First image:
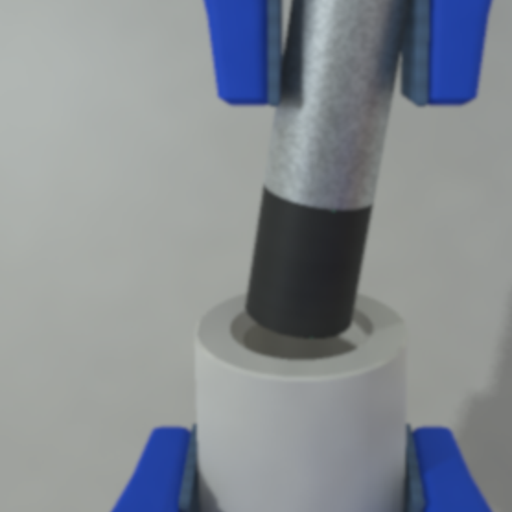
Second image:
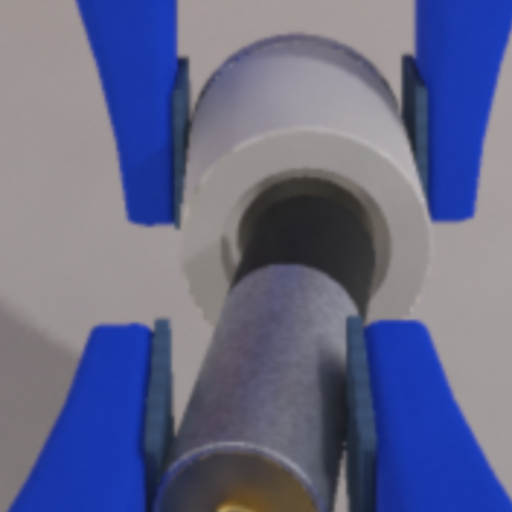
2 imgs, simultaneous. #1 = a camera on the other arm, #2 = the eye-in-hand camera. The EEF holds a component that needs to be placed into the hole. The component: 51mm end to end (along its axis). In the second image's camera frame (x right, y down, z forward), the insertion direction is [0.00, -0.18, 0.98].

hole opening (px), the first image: x=301, y=326
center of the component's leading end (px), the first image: x=298, y=316
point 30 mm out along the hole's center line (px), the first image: x=301, y=106
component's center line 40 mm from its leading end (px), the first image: x=347, y=18
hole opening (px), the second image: x=306, y=248
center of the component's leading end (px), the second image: x=310, y=254
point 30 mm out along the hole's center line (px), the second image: x=317, y=389
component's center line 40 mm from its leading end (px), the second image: x=257, y=456
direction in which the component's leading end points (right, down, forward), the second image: [0.15, -0.18, 0.97]
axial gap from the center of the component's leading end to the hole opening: 1.6 mm
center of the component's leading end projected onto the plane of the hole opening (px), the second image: x=310, y=248
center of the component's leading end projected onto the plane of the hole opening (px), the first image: x=298, y=326
